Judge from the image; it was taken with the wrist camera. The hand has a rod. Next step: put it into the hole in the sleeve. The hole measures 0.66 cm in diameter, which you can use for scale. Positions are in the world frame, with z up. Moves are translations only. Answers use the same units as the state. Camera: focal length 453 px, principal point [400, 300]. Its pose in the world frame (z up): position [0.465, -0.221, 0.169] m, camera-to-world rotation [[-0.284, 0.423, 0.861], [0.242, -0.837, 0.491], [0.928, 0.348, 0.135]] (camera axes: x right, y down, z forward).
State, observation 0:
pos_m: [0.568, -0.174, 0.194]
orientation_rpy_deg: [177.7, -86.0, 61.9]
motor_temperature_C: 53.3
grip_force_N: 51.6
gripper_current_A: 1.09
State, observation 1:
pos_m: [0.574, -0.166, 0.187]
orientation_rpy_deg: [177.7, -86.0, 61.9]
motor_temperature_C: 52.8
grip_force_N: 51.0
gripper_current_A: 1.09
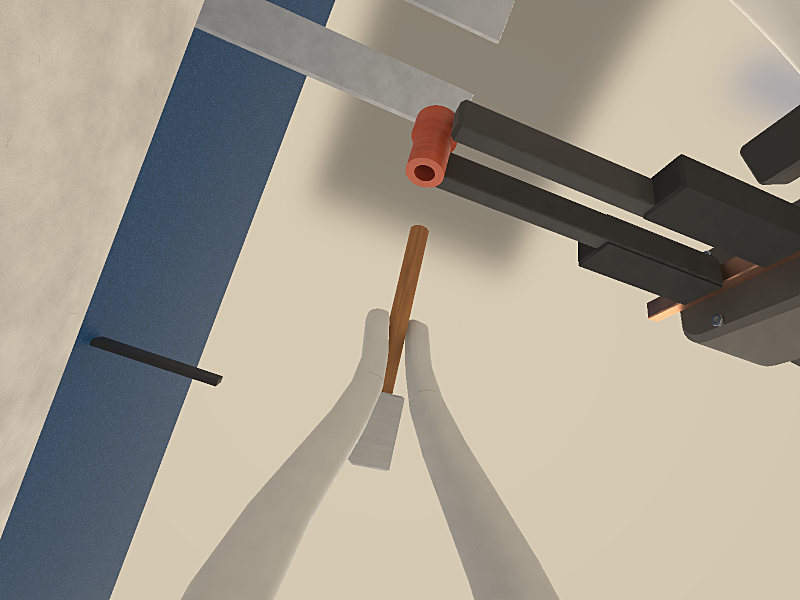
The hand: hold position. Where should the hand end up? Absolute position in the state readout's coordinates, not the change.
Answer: [0.574, -0.166, 0.187]

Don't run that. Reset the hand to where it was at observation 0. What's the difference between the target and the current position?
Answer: [-0.006, -0.008, 0.007]
